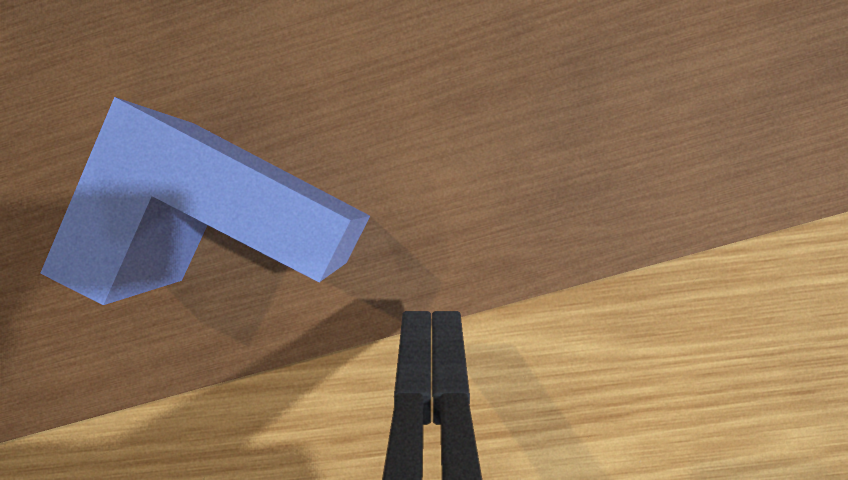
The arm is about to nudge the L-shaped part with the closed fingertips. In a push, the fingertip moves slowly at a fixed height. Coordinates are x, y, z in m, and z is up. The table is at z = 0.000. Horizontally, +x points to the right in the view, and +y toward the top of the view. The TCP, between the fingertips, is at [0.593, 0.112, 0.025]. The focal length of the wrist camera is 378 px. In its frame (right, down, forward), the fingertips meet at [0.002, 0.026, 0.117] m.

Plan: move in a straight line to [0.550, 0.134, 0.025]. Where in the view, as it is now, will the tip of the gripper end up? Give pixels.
[290, 252]

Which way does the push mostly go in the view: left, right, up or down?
left

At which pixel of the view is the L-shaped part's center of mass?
[213, 205]

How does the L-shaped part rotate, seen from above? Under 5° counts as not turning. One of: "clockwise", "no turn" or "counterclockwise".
no turn
